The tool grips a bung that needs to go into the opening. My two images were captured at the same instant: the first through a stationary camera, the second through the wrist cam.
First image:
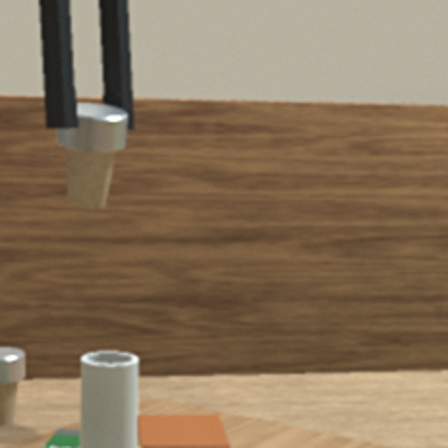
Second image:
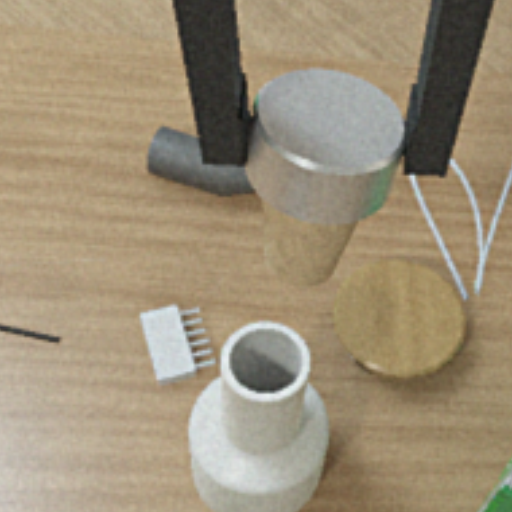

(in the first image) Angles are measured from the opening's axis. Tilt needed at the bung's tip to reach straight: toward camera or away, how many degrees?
Toward, 8°
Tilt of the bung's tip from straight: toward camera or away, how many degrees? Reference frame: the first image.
Away, 8°
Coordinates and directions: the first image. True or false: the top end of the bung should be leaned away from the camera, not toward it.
True
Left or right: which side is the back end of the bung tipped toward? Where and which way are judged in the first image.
Right
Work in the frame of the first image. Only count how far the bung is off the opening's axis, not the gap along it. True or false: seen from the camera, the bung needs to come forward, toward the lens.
True
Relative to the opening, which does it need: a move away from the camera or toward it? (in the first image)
toward
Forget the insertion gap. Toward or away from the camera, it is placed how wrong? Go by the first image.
Too far away from the camera
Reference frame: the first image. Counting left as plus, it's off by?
11.6 mm
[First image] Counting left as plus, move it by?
-11.6 mm
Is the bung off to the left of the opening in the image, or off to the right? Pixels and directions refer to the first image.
It's off to the left.
